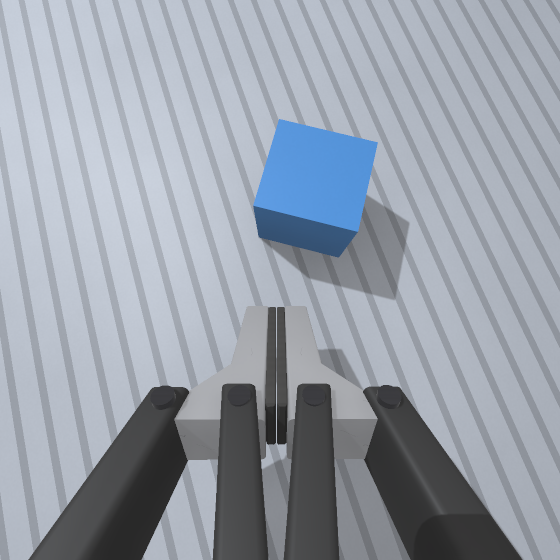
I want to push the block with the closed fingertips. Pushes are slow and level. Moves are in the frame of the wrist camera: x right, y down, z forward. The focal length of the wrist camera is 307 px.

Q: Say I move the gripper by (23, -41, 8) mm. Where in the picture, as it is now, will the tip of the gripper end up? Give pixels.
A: (347, 197)

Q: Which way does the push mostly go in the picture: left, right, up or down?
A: up

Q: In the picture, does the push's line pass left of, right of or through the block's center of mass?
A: Right of it

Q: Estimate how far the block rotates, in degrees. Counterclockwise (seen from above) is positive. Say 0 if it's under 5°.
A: 32
